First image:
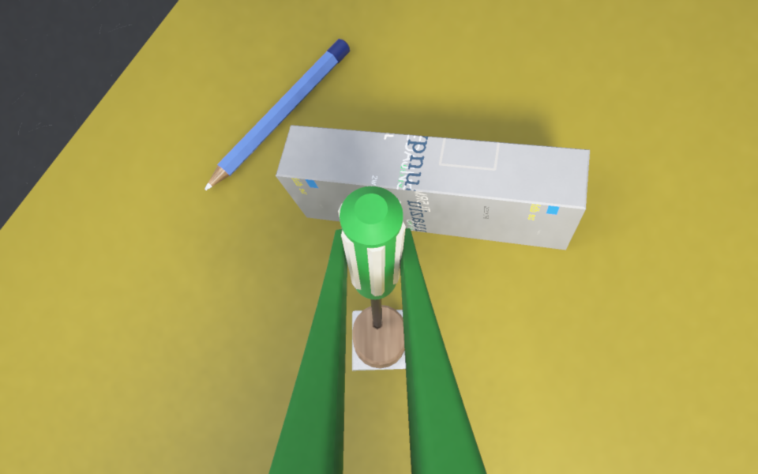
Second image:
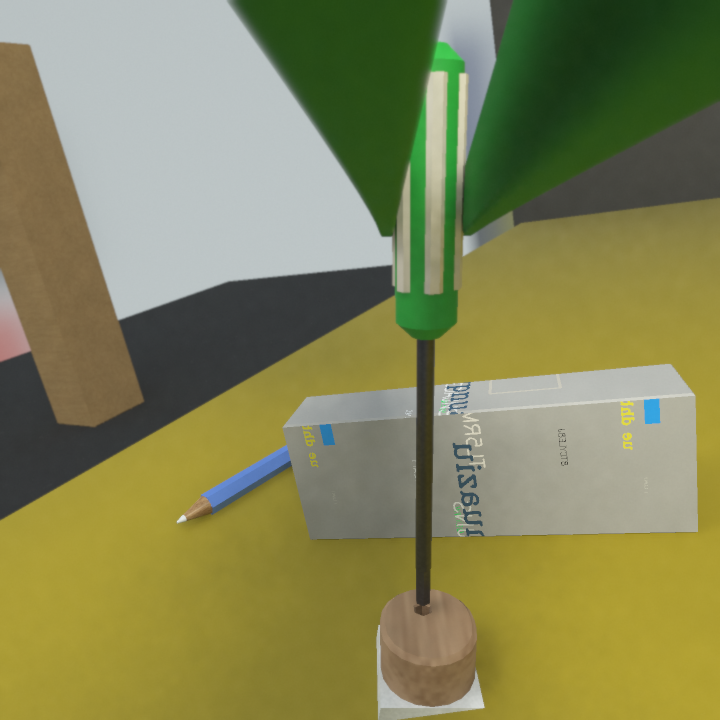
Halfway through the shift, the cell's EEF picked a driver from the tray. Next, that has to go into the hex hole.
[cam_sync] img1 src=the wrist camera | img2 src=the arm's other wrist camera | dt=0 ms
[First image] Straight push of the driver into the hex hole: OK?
Yes. It's lined up and straight, so push it straight in.
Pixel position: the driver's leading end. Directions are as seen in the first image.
(377,322)
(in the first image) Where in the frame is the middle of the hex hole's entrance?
(377,324)
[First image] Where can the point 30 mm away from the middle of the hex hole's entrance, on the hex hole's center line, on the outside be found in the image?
(377,306)
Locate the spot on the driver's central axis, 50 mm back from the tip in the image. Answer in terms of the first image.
(375,294)
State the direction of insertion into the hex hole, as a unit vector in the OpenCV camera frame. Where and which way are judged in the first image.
[0.00, 0.37, 0.93]
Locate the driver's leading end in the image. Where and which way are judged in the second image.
(422,601)
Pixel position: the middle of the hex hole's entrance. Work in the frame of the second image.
(422,608)
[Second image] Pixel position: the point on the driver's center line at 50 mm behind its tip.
(425,410)
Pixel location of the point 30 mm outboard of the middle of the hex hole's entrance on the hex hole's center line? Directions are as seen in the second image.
(424,498)
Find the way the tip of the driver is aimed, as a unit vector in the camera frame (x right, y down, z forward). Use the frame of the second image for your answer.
[0.03, 0.94, 0.33]
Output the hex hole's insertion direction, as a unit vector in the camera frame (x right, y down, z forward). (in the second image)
[0.02, 0.95, 0.30]
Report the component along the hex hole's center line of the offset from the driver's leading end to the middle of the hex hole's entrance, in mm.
2 mm
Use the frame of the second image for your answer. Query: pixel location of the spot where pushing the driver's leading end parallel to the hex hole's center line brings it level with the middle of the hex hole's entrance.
(422,608)
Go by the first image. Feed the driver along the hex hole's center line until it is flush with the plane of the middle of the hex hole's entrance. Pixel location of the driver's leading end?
(377,324)
